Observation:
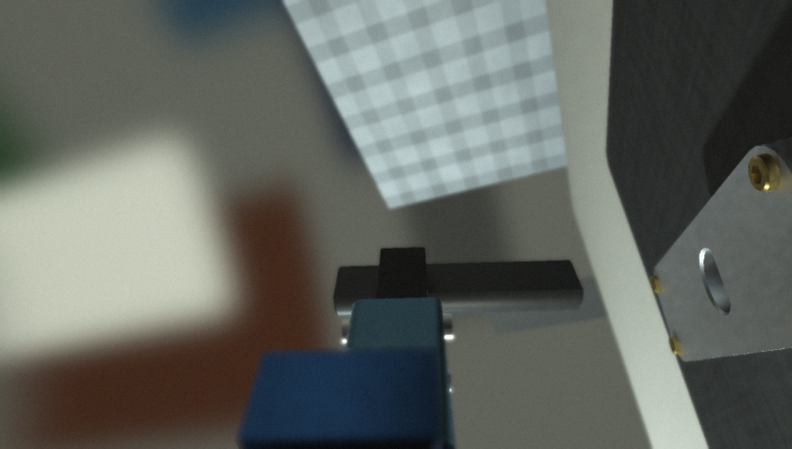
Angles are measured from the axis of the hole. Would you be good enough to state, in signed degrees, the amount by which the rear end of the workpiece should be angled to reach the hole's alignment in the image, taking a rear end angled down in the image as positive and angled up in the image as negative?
+8°
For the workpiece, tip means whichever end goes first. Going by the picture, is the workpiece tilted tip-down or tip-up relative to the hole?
tip-down
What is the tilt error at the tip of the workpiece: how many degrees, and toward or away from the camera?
15° away from the camera
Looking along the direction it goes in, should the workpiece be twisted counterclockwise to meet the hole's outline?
No.
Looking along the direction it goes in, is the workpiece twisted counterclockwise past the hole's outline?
Yes.
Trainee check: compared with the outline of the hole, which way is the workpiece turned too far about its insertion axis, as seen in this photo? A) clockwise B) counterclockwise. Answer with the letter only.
B
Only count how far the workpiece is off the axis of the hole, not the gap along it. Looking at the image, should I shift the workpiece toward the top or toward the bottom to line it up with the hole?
Shift it toward the bottom of the image.
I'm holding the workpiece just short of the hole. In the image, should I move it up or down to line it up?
down
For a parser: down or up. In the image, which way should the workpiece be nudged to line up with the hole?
down
